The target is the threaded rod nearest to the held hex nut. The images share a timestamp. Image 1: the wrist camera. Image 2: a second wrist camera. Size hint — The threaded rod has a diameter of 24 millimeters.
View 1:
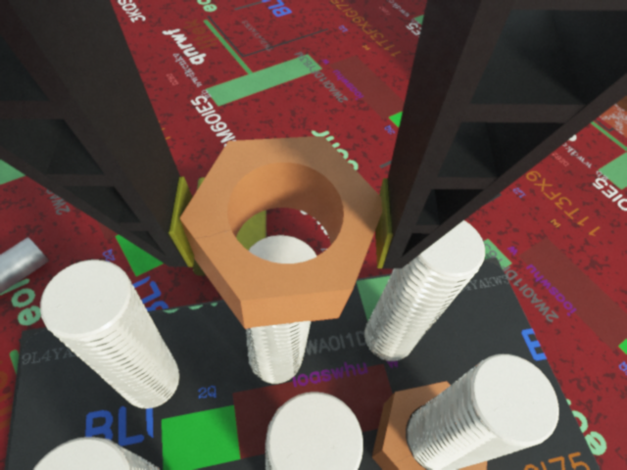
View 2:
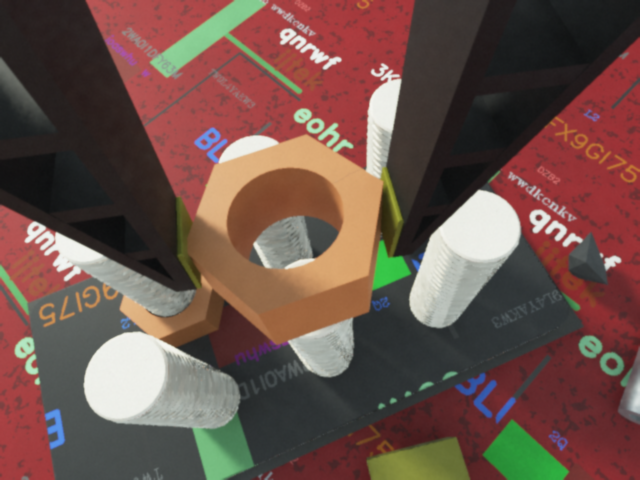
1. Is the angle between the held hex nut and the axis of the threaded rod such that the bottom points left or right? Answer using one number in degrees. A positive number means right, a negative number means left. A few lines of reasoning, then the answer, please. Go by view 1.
Bottom at (283, 249)
20 mm back along its center line: (286, 210)
If it were straight, that would be at (286, 202)
The difference has a component of 0.7 px right
At about 4.63 px/mm, that's 0.7 / 4.63 = 0.2 mm
Its back end leans asin(0.2 / 20) = 1° that way, so its bottom points left
=> -1
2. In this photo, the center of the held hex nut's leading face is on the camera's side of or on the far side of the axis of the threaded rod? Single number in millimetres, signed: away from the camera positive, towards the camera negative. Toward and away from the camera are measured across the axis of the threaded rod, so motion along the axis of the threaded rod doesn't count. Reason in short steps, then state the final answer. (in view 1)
View 1: bottom at (283, 249), threaded rod at (281, 267)
View 2: bottom at (298, 258), threaded rod at (309, 297)
Let g be the gap along the axis, d the offset away from view 1's camera, and s the offset to the right in view 1
s ≈ 0.3 mm
In view 1 it looks 4.5 mm out along the axis: 0.48 g + 0.88 d = 4.5
In view 2 it looks 9.9 mm out along the axis: 0.29 g - 0.94 d + 0.15 s = 9.9
Solving: g = 18.3 mm, d = -4.8 mm
=> -4.8
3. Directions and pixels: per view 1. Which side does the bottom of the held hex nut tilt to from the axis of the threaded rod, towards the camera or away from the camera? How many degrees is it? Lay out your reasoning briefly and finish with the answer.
If it were straight, the held hex nut would be seen about 31° from end-on
It's seen about 25° from end-on
Its back end leans 31 - 25 = 6° towards the camera, so its bottom points away from the camera
=> away, 6 deg
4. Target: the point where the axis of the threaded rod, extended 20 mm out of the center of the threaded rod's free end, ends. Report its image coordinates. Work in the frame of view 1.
(283, 230)
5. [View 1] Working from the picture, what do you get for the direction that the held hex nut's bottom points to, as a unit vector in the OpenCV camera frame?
[-0.09, 0.45, 0.89]
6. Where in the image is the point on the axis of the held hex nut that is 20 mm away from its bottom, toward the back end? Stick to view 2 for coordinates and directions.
(285, 216)
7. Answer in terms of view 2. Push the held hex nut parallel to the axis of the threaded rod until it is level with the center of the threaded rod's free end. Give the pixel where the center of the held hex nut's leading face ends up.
(305, 281)
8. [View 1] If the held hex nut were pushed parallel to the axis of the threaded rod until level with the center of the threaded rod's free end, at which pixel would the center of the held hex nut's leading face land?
(281, 282)
